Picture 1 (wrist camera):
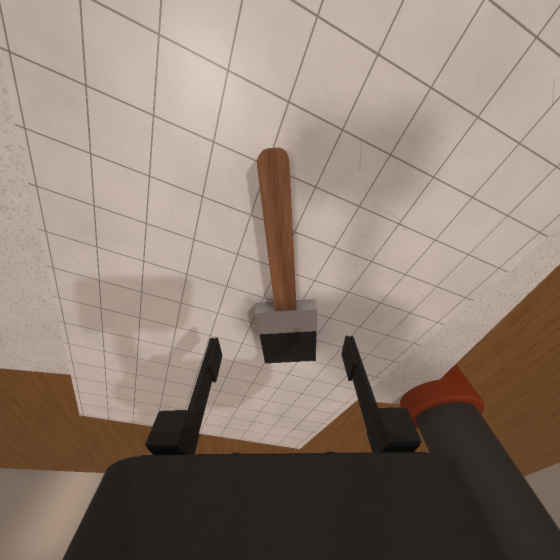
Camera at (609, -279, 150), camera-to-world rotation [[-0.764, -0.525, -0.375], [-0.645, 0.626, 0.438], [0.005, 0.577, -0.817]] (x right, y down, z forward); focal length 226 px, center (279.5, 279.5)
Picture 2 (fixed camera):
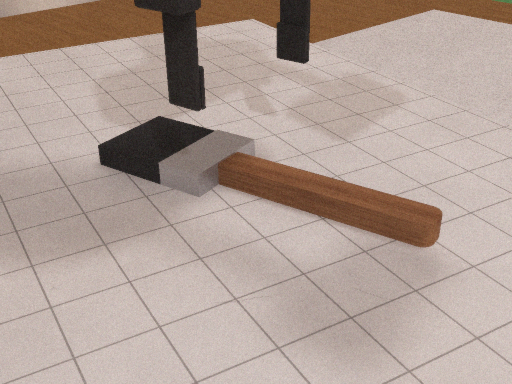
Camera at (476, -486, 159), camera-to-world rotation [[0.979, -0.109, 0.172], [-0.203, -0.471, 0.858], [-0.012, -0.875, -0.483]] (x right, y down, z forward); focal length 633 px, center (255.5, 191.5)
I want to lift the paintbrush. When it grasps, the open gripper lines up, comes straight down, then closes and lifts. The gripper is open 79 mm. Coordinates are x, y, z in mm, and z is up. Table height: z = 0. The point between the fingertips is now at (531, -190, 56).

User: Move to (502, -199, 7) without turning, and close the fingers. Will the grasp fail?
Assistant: Yes

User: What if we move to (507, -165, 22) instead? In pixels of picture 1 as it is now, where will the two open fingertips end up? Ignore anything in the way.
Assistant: (238, 340) and (330, 339)

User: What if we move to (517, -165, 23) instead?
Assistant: (228, 336) and (323, 335)

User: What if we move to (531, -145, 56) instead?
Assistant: (188, 376) and (295, 375)

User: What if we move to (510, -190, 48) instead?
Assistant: (247, 350) and (359, 348)

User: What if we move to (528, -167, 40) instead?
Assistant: (212, 345) and (317, 344)

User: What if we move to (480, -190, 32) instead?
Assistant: (281, 348) and (378, 347)

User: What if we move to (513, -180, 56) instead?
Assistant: (234, 363) and (348, 362)
